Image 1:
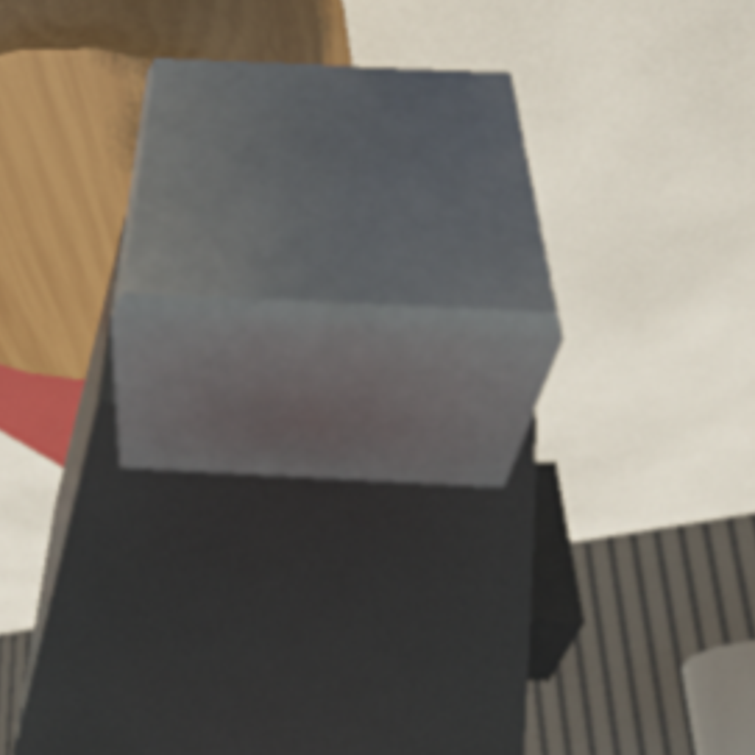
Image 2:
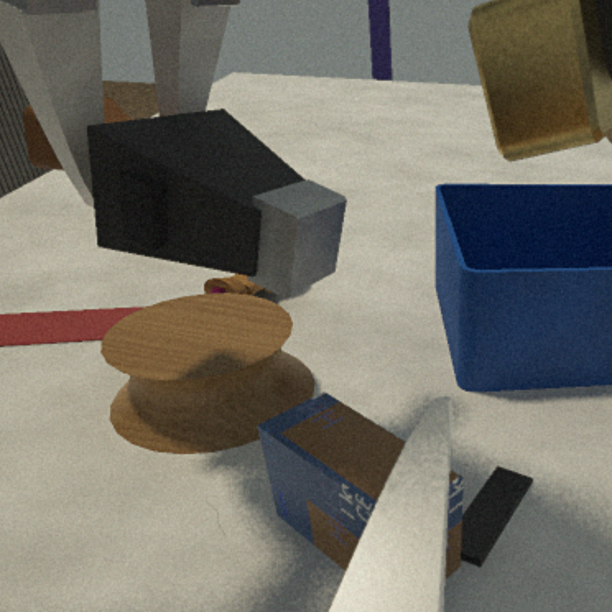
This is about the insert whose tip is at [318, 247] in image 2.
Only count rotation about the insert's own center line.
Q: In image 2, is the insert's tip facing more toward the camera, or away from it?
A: Toward
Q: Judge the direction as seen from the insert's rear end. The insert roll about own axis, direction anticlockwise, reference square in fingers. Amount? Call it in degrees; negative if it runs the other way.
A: 4
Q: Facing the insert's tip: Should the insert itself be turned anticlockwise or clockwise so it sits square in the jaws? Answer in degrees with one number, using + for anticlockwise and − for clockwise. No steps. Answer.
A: 4
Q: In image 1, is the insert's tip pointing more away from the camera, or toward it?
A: Toward
